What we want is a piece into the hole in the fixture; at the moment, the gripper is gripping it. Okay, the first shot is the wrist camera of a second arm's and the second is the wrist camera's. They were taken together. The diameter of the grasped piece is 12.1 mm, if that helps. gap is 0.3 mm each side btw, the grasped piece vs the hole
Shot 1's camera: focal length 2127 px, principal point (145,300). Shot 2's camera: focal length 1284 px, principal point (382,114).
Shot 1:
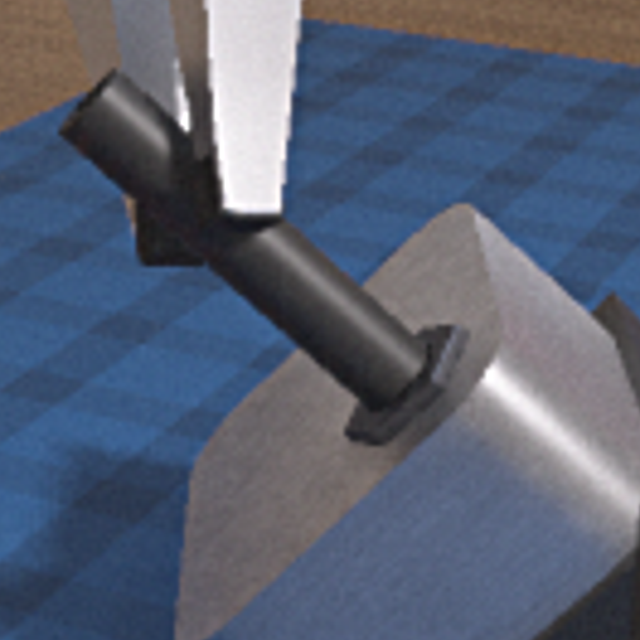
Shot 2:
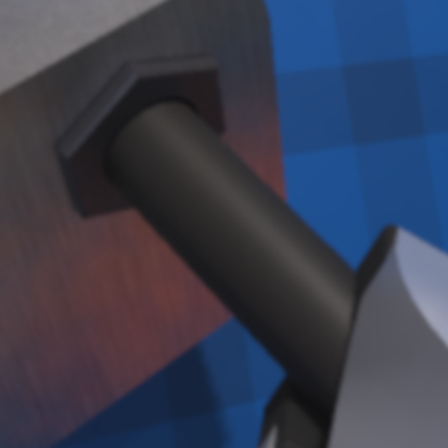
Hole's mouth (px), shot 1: (399,378)
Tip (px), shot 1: (397,377)
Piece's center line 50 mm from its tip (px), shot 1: (133,141)
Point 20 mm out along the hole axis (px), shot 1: (295,286)
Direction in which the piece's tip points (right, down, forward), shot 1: [0.74, 0.65, 0.19]
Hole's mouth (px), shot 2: (152,143)
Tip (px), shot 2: (151,146)
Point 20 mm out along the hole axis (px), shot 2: (262,256)
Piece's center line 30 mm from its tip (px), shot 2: (322,322)
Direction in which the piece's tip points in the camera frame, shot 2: [-0.66, -0.58, 0.48]
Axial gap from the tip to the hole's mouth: 0 mm
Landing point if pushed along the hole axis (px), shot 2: (150,145)
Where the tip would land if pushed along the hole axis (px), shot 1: (398,378)
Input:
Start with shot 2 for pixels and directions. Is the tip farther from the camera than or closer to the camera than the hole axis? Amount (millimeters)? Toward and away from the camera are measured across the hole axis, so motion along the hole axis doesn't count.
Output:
0 mm
